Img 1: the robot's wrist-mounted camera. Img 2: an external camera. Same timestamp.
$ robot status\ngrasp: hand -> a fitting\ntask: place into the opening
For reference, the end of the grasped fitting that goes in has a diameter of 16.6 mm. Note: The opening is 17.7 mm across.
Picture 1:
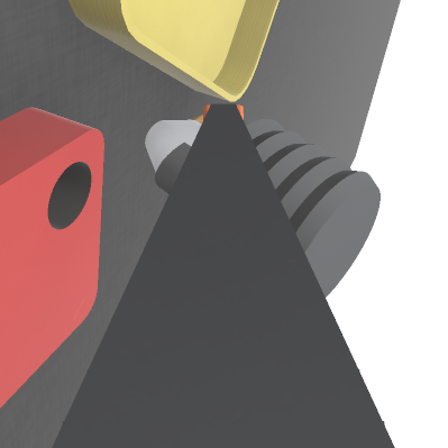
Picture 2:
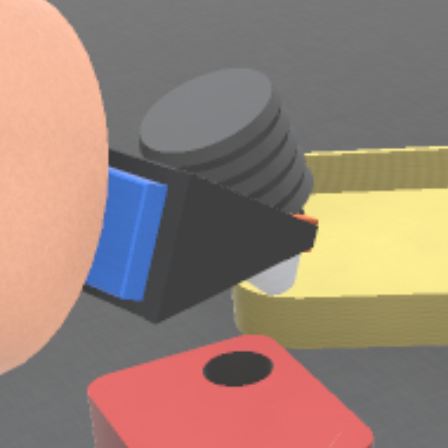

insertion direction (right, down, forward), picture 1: [-0.91, -0.32, 0.28]
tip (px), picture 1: [158, 136]
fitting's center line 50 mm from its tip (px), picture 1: [317, 241]

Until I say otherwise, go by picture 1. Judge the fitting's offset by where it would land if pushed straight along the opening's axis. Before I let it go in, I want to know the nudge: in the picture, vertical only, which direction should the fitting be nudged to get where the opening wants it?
Down

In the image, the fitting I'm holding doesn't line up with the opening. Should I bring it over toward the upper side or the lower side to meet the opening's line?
lower
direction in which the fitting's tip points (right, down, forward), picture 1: [-0.73, -0.48, 0.49]

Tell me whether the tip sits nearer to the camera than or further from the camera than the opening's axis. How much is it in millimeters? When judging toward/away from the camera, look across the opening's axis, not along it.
further, 7.9 mm
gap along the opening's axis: 12.8 mm
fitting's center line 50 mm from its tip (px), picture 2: [211, 125]
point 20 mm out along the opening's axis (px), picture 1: [141, 223]
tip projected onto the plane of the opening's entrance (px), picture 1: [114, 121]
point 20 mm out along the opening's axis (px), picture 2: [231, 297]
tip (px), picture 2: [278, 283]

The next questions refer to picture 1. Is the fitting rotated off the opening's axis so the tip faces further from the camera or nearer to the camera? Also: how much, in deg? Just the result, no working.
further, 13°

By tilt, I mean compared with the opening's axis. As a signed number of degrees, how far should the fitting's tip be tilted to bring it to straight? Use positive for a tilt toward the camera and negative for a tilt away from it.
+13°
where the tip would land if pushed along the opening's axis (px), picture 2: [282, 327]
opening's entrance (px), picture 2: [237, 368]
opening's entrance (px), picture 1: [70, 195]
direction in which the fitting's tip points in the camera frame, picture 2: [0.37, 0.72, 0.59]

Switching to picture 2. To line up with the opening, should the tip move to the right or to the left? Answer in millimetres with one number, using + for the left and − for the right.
12.0

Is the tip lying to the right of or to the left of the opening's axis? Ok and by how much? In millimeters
right, 12.0 mm
